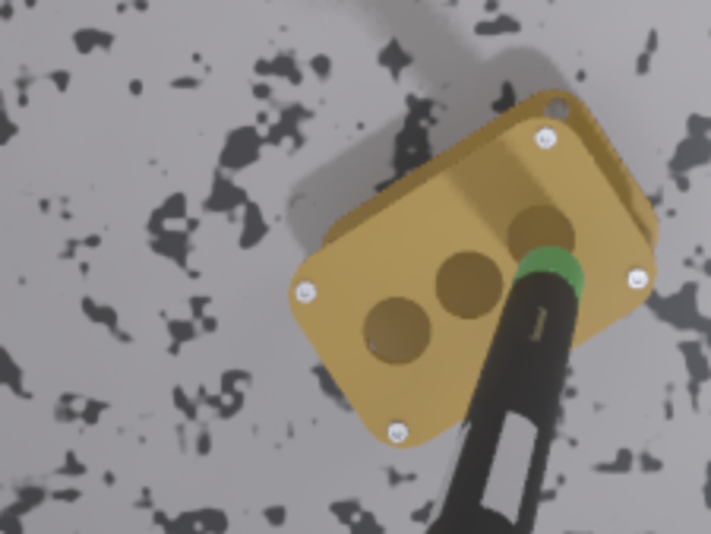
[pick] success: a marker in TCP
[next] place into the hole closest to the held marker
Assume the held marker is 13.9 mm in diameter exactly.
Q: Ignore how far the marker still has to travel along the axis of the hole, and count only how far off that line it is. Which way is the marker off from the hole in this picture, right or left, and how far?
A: Right, 4 mm
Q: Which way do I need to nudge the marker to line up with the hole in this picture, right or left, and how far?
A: Left, 4 mm
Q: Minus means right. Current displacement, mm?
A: -4 mm
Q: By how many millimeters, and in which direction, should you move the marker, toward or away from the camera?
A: 3 mm toward the camera
